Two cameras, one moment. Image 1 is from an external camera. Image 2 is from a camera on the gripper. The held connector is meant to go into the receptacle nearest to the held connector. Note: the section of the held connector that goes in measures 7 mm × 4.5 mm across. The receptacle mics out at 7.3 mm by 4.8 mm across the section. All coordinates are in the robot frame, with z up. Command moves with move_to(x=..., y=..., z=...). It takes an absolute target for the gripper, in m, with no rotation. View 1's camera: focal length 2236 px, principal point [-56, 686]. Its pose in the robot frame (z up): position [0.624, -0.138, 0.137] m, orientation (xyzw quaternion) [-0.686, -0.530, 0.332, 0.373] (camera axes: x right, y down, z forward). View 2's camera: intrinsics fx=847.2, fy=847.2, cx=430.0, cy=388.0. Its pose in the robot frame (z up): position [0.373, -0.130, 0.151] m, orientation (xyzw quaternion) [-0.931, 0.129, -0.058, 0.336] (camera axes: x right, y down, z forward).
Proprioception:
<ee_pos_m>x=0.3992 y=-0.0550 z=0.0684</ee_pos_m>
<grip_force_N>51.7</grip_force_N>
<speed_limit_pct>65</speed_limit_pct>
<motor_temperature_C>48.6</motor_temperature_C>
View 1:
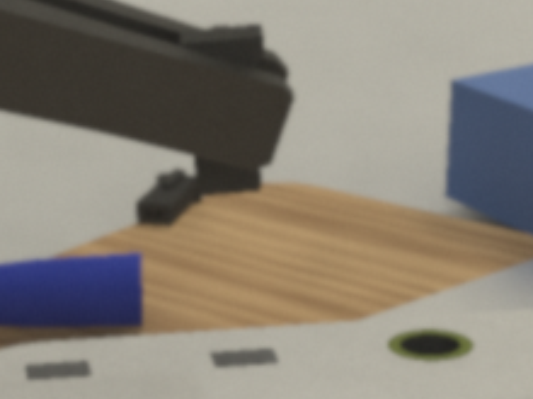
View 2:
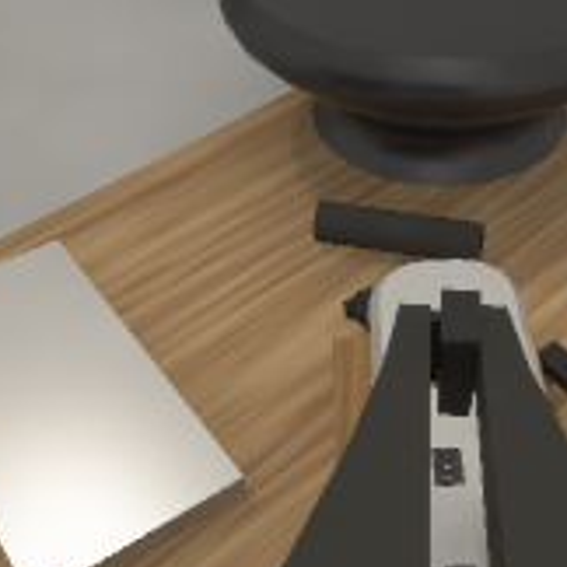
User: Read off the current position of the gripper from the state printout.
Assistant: x=0.3992 y=-0.0550 z=0.0684
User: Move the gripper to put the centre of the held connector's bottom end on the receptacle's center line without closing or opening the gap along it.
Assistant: move_to(x=0.3996, y=-0.0532, z=0.0684)
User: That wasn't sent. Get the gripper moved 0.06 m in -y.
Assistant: move_to(x=0.3992, y=-0.1150, z=0.0684)
